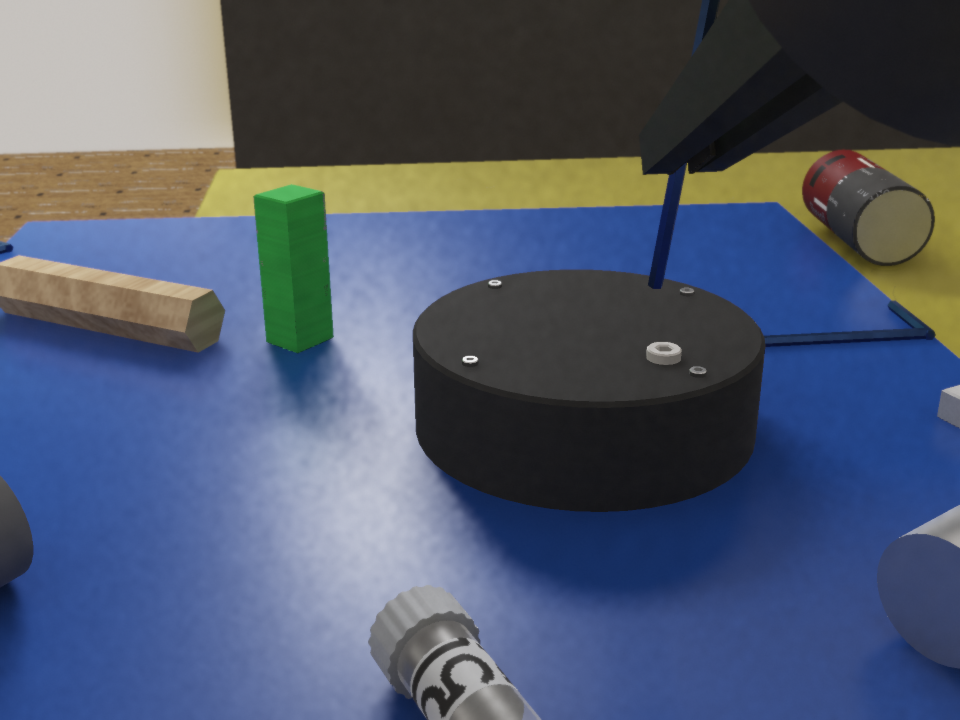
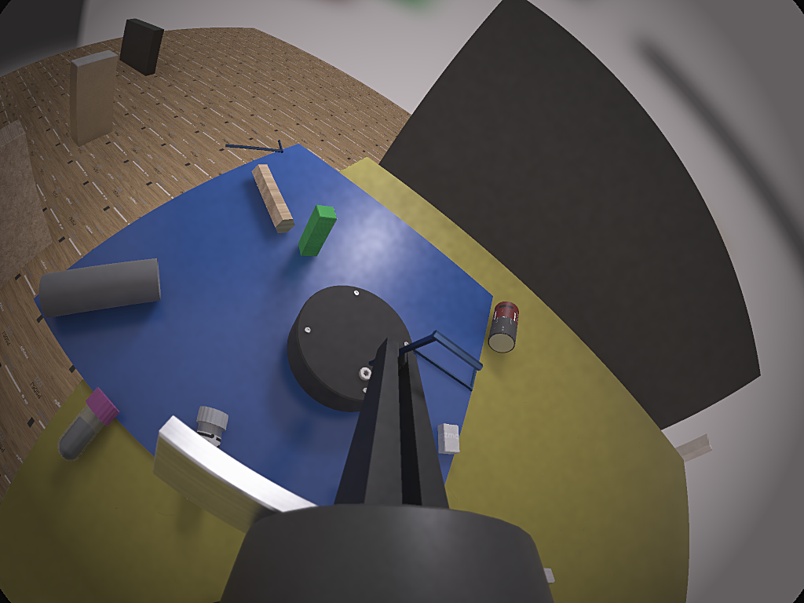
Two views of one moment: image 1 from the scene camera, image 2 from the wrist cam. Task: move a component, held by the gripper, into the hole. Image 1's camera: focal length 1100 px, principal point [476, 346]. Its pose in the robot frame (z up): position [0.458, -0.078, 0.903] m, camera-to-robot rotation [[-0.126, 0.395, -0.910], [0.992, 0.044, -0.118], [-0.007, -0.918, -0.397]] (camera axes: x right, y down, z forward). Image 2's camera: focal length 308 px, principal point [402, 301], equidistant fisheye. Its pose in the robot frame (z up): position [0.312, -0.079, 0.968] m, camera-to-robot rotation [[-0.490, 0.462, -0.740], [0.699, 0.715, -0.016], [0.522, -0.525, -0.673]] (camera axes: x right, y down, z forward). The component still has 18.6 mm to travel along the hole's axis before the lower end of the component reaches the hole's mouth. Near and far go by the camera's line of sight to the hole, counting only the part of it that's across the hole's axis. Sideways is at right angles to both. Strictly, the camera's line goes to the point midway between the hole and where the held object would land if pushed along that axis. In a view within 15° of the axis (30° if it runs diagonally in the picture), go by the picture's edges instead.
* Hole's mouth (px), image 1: [664, 347]
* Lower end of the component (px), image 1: [655, 285]
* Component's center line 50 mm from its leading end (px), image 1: [691, 99]
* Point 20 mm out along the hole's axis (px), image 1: [669, 275]
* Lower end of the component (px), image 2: [371, 363]
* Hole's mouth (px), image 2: [366, 373]
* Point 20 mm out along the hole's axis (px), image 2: [379, 362]
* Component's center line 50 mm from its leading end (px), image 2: [408, 348]
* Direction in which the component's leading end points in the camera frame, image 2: [-0.46, 0.33, 0.83]
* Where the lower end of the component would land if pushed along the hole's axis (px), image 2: [358, 373]
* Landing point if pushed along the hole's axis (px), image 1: [650, 354]

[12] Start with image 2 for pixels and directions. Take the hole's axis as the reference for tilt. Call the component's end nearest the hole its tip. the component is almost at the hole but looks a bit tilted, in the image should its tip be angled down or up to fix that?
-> its tip should be angled down.

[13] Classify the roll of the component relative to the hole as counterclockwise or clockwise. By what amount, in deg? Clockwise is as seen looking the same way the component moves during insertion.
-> Unclear from this view: probably between 14.0 degrees clockwise and 26.0 degrees counterclockwise. I'd look again from closer, or from another side.

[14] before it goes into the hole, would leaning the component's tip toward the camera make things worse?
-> no

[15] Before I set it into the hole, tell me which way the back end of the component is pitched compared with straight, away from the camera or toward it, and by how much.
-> Toward the camera by 13.0°

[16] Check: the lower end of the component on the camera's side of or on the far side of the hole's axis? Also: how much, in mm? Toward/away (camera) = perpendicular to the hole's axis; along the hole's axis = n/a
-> Camera's side, 4.9 mm

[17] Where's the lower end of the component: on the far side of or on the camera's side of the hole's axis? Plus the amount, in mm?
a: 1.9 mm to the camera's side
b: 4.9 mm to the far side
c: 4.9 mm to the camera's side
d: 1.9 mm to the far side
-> c
